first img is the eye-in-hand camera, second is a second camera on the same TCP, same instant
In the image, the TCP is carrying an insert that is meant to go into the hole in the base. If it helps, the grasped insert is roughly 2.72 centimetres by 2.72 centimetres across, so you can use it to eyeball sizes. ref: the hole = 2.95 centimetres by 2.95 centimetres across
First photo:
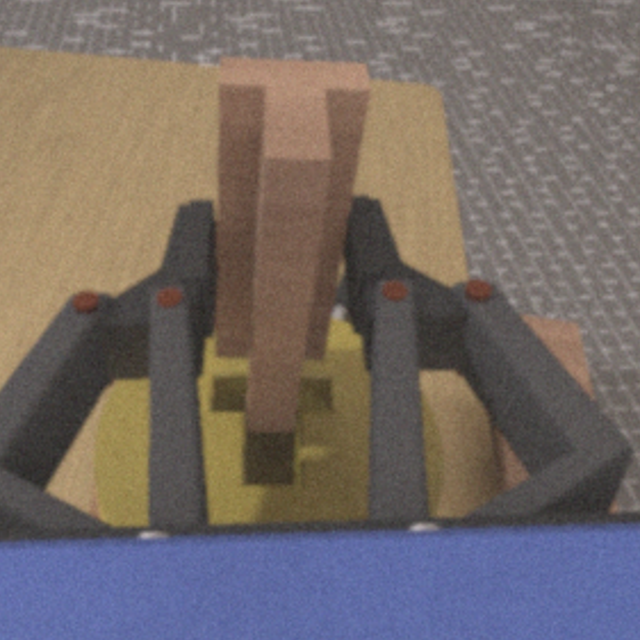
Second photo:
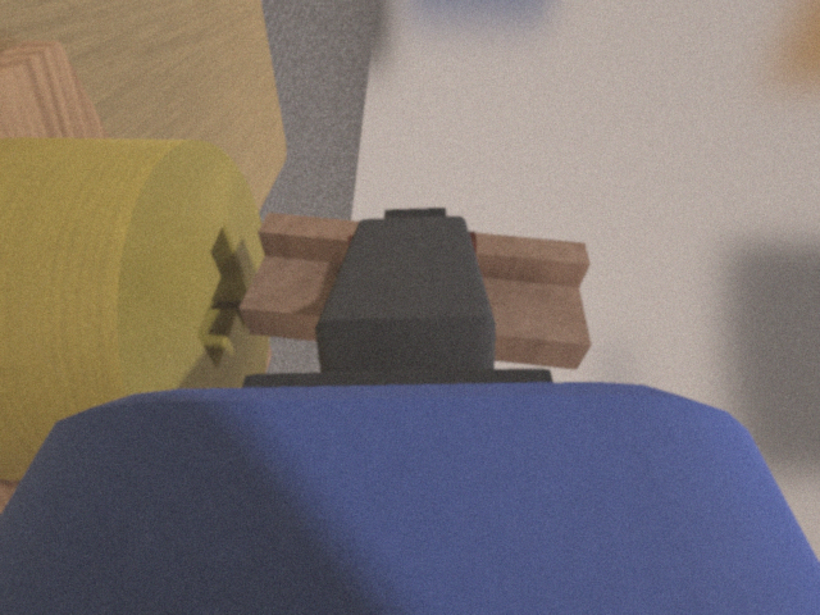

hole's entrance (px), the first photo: [272, 425]
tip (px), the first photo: [269, 378]
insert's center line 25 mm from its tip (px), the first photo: [275, 315]
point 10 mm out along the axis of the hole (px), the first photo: [274, 399]
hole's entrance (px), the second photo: [225, 305]
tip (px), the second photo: [262, 283]
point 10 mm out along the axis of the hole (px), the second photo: [264, 305]
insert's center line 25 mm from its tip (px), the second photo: [352, 292]
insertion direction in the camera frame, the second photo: [-1.00, -0.01, -0.01]
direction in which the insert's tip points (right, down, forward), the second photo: [-0.99, -0.10, 0.04]
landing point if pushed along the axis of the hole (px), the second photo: [232, 283]
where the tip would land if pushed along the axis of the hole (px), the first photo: [268, 399]

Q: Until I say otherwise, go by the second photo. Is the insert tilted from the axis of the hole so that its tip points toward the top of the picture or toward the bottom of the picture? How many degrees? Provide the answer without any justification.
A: 5.2° up

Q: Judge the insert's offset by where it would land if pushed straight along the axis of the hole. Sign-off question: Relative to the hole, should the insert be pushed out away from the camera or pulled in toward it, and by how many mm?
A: In toward the camera, 4.2 mm

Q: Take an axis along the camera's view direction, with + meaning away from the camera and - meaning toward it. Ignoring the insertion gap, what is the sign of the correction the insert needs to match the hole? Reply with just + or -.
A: -

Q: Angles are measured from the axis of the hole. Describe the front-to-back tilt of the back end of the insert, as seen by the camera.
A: Leaning toward the camera

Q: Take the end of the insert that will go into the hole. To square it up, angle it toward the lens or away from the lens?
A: Toward the lens

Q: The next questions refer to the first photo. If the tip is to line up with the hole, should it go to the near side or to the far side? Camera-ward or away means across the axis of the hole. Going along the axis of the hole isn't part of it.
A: near side

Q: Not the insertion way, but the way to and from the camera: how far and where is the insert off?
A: 7.1 mm too far from the camera
